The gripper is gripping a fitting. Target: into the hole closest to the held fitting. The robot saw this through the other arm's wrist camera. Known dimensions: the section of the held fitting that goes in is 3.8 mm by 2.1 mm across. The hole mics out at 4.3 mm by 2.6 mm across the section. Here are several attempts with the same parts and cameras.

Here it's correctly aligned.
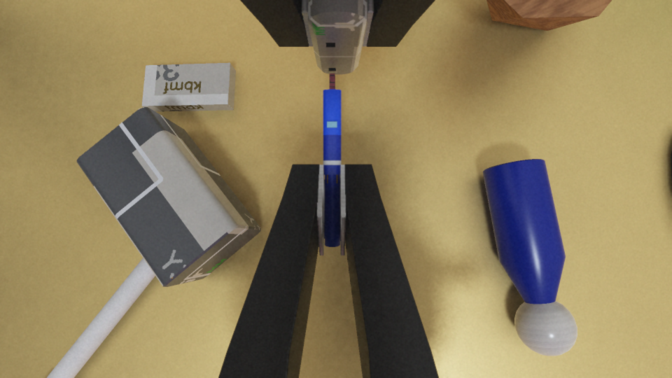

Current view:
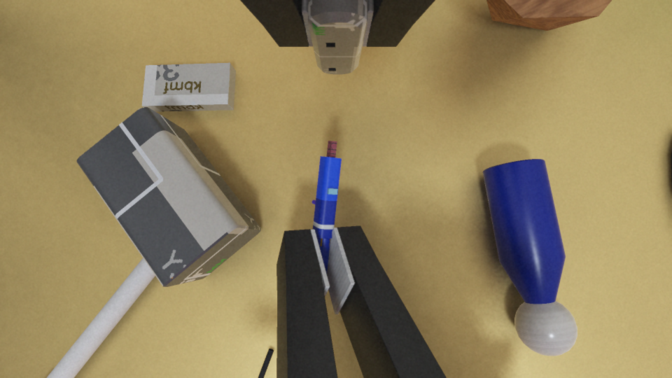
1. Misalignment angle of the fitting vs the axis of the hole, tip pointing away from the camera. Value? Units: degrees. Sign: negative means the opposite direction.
-0.5

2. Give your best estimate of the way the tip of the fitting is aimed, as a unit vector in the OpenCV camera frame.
[0.11, -0.99, -0.07]

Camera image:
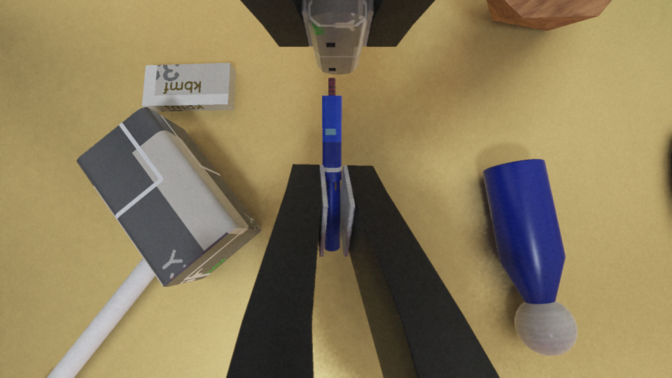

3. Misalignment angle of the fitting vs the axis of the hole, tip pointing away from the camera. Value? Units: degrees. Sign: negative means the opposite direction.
-7.3

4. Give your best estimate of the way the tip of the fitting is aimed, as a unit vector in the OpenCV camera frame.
[0.00, -0.98, -0.19]

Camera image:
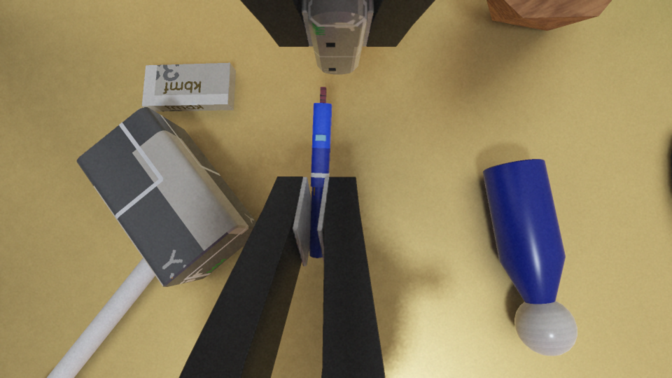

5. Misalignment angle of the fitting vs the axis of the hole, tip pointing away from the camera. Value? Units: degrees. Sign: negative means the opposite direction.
-1.2

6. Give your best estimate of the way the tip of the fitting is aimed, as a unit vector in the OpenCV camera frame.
[0.04, -1.00, -0.08]

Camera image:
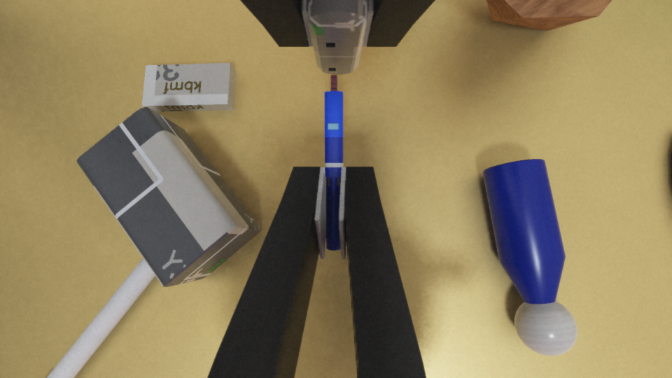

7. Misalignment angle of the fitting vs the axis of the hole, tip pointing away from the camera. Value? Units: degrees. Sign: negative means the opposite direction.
0.0

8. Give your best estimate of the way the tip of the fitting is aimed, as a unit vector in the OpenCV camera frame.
[0.00, -1.00, -0.06]

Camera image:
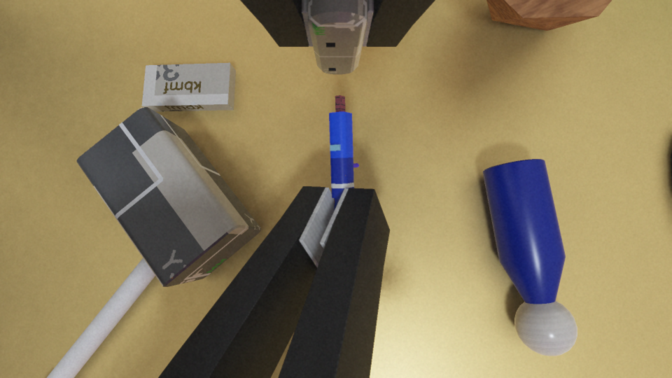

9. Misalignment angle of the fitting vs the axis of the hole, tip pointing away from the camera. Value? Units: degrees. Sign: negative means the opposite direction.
-0.1

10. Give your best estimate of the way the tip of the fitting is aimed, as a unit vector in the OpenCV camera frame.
[-0.03, -1.00, -0.07]

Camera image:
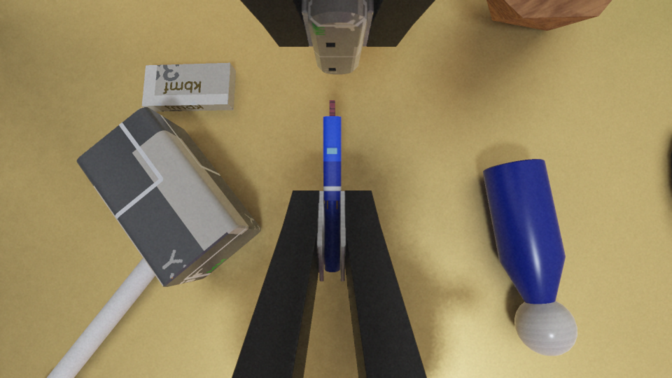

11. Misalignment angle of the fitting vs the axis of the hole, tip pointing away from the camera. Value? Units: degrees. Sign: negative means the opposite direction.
0.0

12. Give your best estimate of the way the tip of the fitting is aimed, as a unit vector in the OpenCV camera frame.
[0.00, -1.00, -0.06]

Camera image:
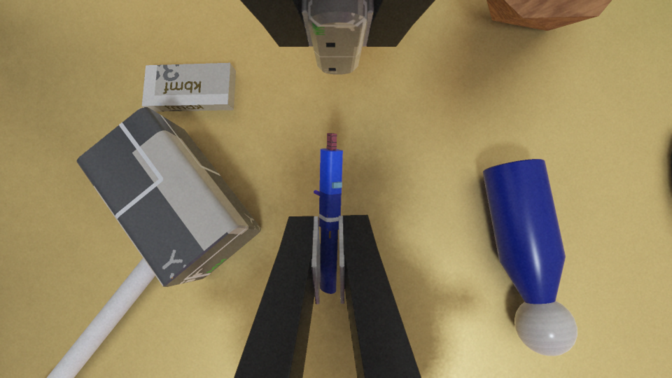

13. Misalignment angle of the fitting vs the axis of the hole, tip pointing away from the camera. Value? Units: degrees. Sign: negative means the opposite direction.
-9.0

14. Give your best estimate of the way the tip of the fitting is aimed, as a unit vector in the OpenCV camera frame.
[0.03, -0.97, -0.22]
